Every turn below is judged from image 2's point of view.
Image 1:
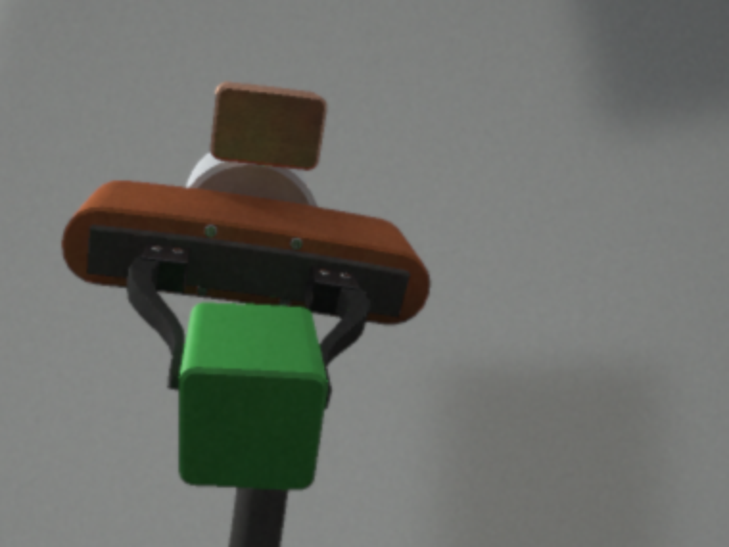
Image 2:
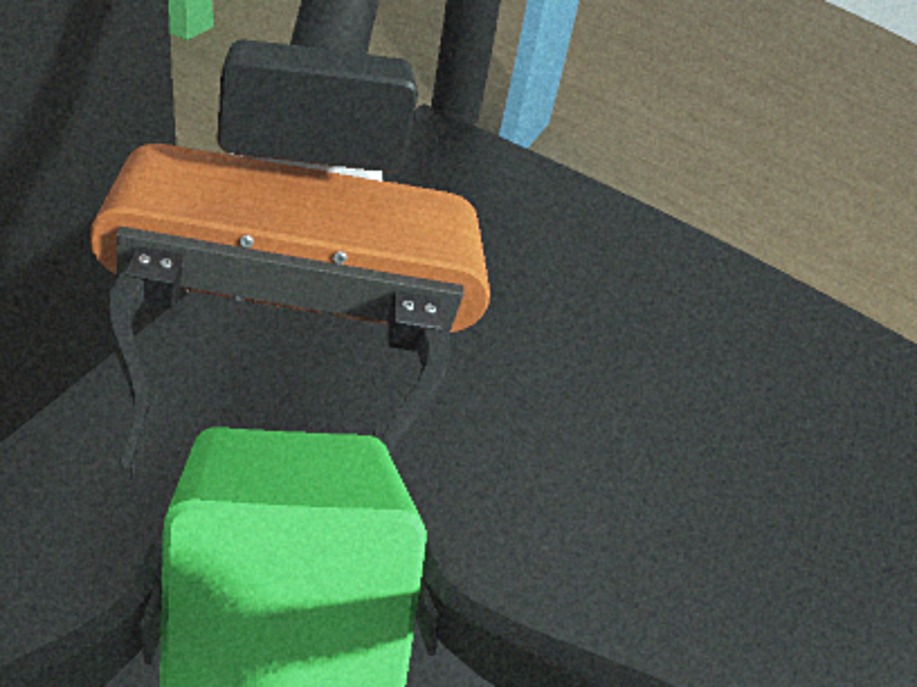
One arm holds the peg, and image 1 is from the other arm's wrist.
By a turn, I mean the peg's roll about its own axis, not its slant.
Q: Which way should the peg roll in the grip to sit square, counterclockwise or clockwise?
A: Counterclockwise
